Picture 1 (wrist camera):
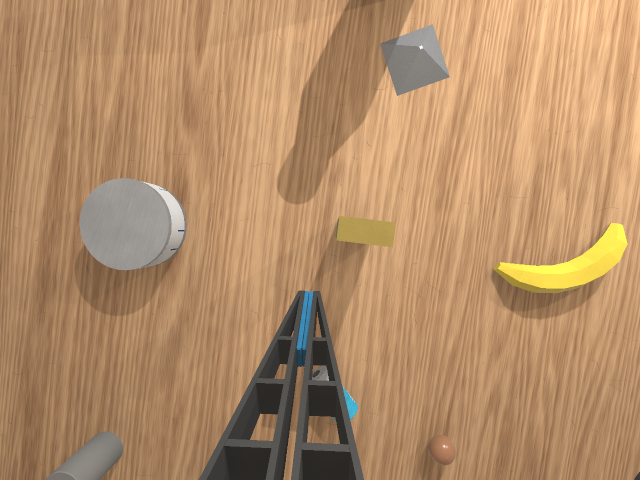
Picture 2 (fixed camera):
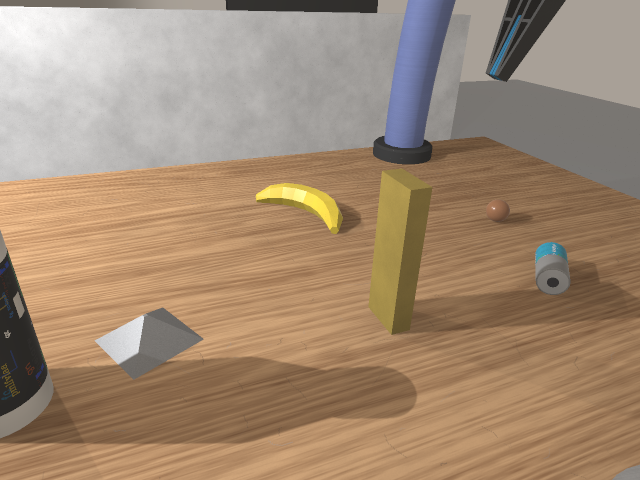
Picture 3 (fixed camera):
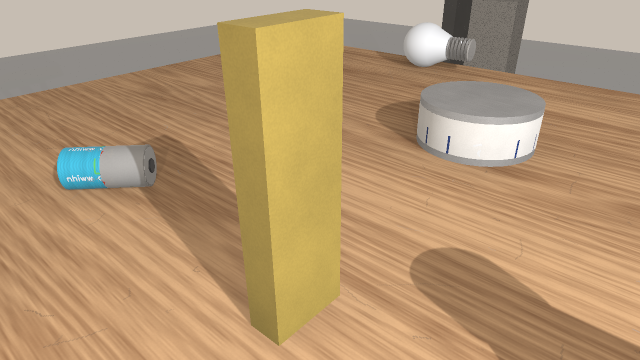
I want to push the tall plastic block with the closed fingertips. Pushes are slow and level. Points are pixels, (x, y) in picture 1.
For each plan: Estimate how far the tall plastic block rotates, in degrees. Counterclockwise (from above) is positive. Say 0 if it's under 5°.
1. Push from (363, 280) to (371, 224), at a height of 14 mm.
48
